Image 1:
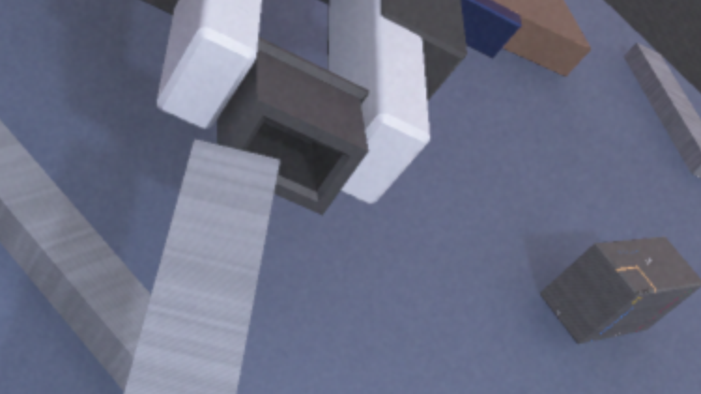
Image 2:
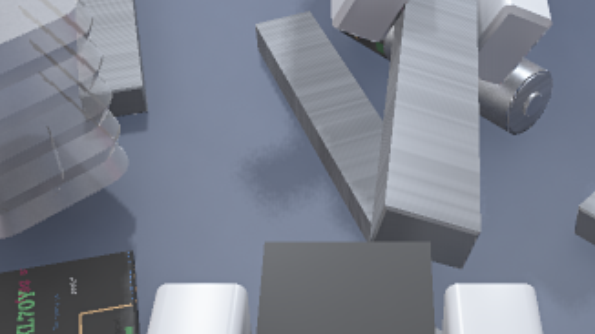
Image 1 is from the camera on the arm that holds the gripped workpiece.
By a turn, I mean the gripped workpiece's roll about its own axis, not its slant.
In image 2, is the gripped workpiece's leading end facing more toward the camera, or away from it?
toward

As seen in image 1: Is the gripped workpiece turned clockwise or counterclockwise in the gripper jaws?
clockwise

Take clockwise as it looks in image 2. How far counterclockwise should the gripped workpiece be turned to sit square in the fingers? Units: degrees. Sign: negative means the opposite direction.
-9.3
